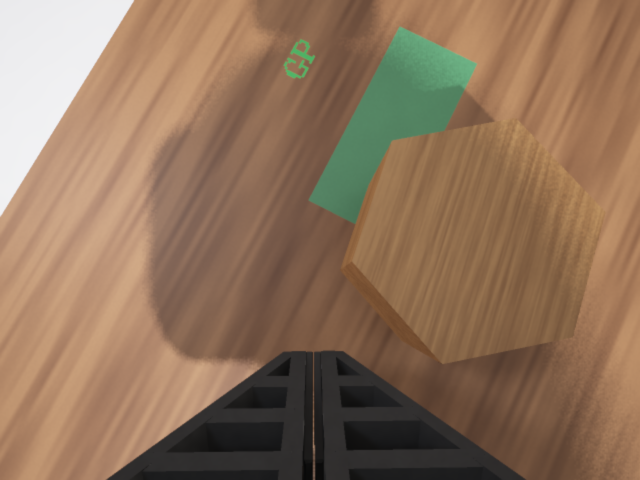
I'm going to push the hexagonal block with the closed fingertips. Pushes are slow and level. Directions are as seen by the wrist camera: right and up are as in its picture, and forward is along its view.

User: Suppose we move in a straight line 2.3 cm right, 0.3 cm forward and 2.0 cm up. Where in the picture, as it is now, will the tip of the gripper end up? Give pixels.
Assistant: (416, 284)

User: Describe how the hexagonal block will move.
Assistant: It slides along with almost no turn.

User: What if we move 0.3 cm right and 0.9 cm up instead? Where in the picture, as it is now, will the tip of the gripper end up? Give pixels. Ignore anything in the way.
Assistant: (325, 337)

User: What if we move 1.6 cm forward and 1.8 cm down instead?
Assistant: (314, 429)
